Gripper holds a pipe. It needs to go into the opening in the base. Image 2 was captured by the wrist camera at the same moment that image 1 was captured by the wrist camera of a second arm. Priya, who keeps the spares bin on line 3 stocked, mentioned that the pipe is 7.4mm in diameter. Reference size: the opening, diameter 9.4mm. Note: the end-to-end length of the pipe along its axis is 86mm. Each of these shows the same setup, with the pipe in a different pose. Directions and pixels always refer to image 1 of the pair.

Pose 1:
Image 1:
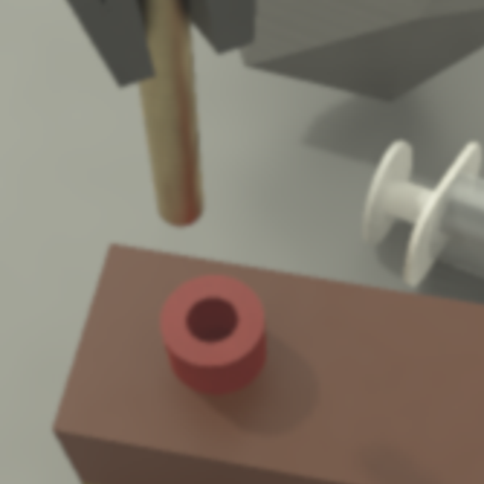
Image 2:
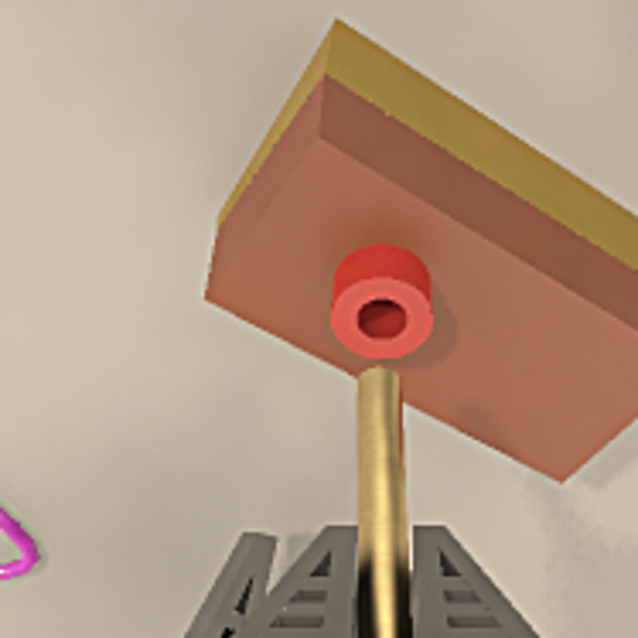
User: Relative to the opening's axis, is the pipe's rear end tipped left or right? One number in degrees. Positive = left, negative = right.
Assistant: -2.8
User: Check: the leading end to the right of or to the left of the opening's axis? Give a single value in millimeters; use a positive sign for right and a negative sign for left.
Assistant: -2

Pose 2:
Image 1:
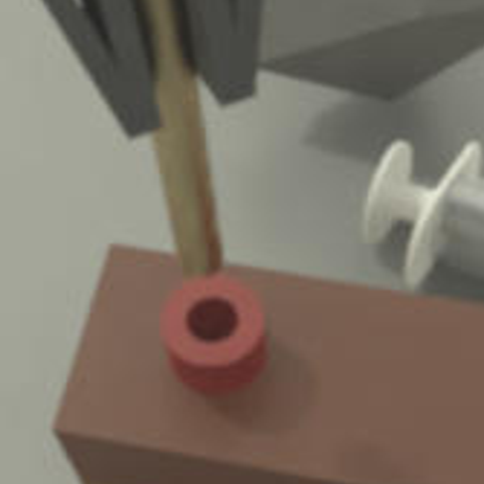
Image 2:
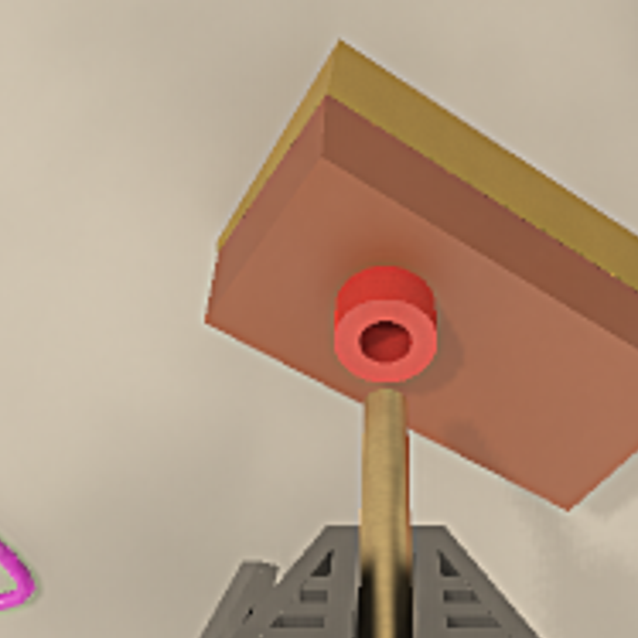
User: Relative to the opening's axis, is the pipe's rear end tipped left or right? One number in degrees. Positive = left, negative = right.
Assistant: 0.0
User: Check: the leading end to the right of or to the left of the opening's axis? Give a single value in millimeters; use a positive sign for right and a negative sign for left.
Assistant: 0

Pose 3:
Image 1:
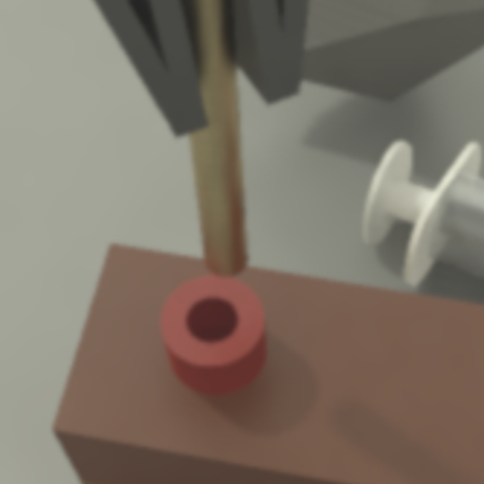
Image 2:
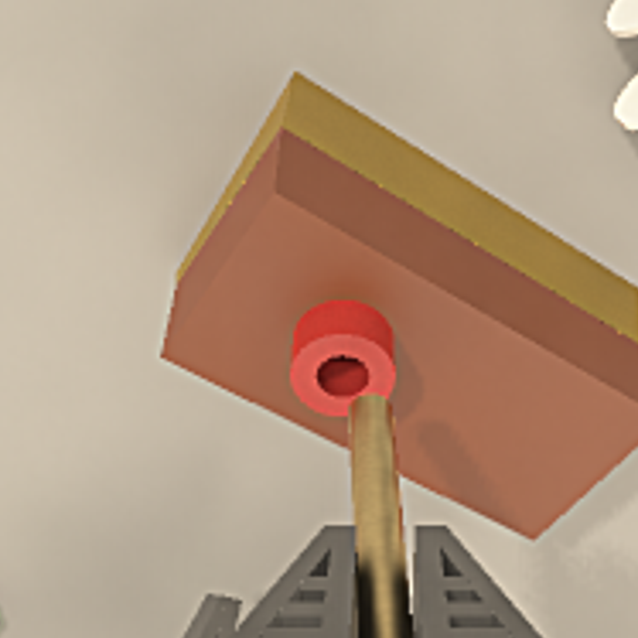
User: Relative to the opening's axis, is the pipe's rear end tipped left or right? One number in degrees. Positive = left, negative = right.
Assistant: -1.9
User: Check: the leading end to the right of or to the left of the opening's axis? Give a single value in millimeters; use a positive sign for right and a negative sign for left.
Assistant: 4

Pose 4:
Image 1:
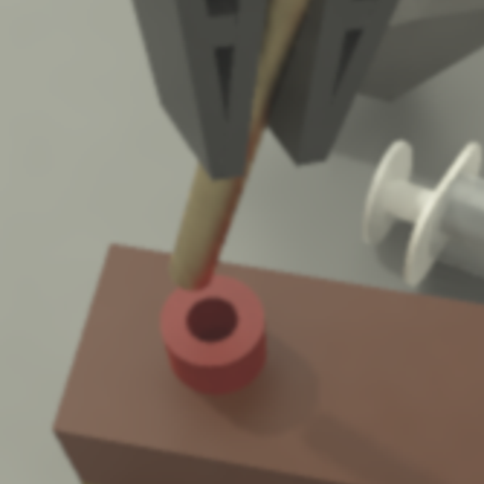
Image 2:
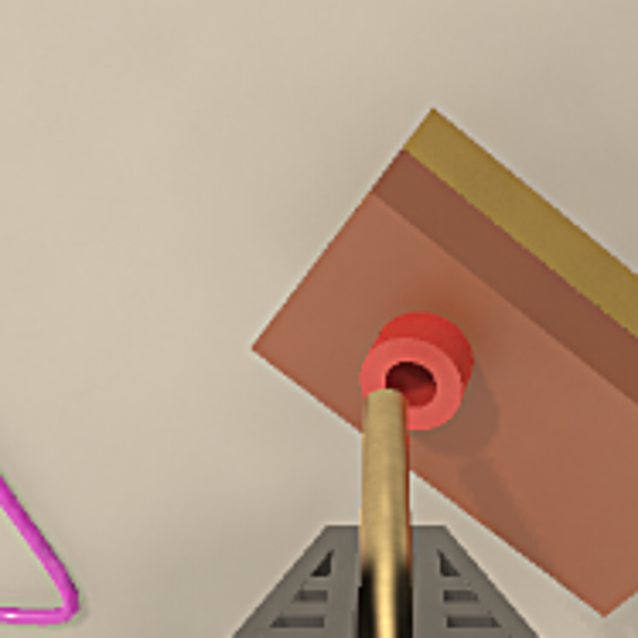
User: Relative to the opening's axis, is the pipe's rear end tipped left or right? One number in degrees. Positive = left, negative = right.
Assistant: -15.9
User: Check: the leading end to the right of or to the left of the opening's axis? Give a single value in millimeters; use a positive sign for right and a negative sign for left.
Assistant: -2

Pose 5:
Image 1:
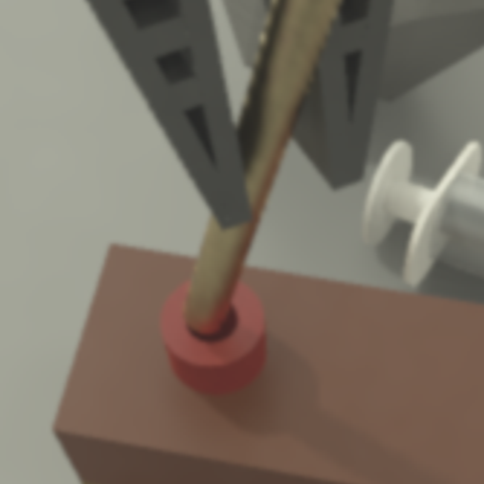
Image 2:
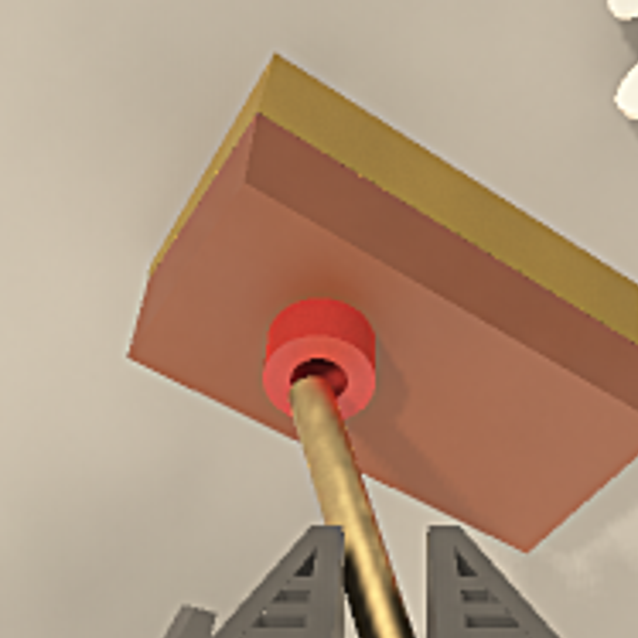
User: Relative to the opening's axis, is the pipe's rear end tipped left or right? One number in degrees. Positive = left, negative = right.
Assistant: -16.1
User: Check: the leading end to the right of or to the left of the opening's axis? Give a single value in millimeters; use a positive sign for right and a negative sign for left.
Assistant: -1

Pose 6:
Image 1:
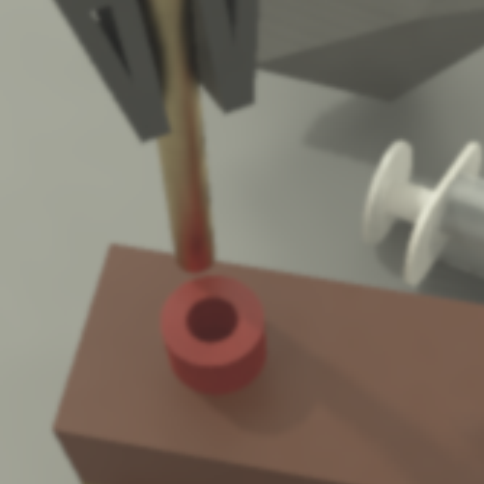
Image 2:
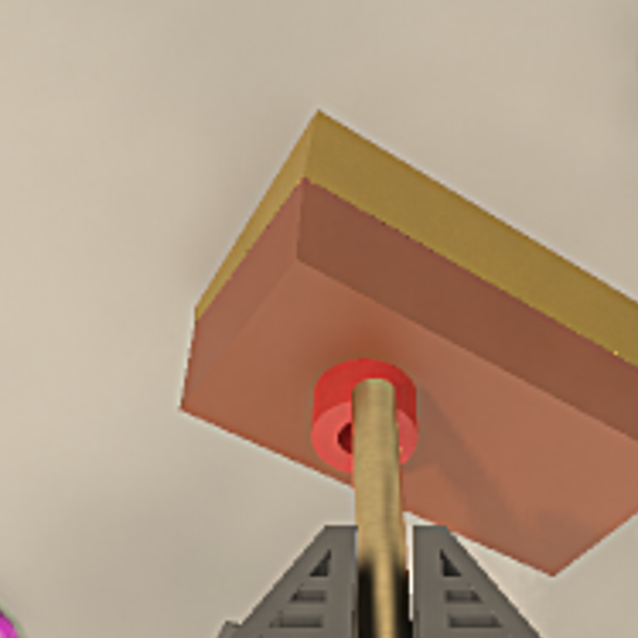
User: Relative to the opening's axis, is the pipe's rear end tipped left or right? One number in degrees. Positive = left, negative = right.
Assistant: -2.3
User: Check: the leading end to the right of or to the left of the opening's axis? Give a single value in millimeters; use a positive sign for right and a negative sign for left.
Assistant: -1
